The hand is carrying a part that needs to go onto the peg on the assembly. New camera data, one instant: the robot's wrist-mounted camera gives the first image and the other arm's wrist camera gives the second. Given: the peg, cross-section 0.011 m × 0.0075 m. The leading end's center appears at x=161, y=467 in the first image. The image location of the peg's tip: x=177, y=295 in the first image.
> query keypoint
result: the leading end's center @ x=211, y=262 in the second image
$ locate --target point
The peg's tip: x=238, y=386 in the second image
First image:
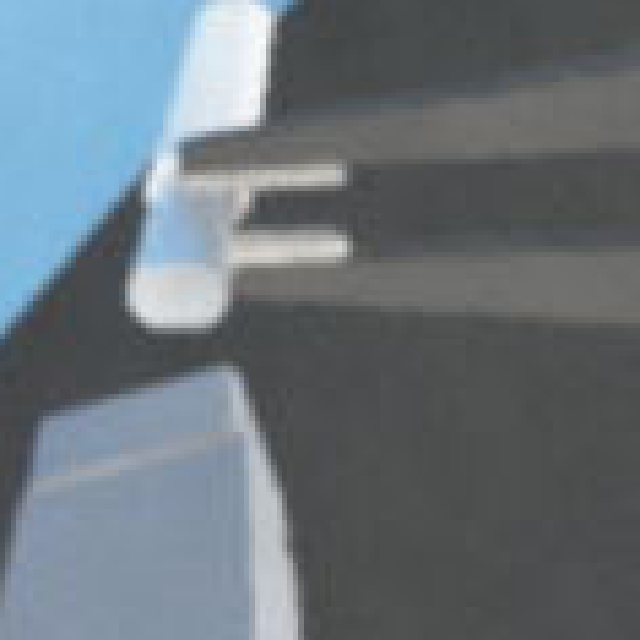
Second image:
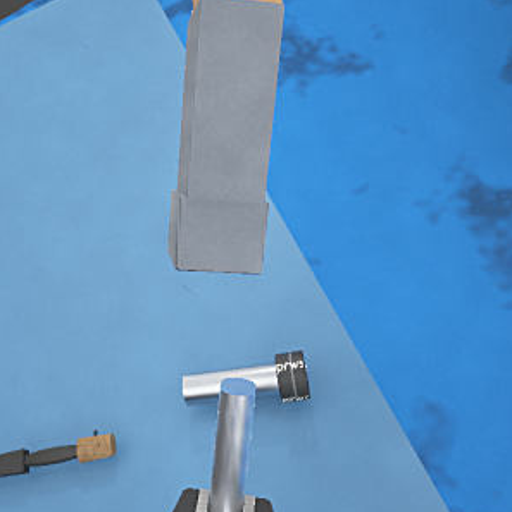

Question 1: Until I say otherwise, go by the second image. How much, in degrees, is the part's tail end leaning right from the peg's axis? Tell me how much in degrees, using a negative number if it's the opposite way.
0
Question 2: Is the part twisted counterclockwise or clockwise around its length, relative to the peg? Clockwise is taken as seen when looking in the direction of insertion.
Counterclockwise
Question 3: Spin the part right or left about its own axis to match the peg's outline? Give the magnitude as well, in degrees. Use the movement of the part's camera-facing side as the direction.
16° left
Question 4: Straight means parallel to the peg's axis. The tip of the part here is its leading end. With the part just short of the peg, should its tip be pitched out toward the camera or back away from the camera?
Out toward the camera
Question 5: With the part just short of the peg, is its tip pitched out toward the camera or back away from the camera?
Back away from the camera
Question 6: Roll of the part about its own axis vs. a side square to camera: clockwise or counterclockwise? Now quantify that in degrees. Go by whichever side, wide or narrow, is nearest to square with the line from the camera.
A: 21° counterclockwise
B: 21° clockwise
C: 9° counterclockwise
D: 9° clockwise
C
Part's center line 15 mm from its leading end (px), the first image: x=157, y=543
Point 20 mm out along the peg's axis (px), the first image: x=163, y=367
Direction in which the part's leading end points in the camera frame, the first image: [0.07, -0.25, 0.97]
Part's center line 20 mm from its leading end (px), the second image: x=219, y=163
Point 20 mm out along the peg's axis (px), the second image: x=247, y=294
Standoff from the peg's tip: 26 mm
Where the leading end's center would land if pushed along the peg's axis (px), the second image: x=200, y=381
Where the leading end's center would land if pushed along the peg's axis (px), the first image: x=180, y=362
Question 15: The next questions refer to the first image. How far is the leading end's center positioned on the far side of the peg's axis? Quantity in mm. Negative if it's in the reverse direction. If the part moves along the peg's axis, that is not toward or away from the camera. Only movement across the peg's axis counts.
8
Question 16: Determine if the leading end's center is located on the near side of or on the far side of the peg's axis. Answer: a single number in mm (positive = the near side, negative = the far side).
-8
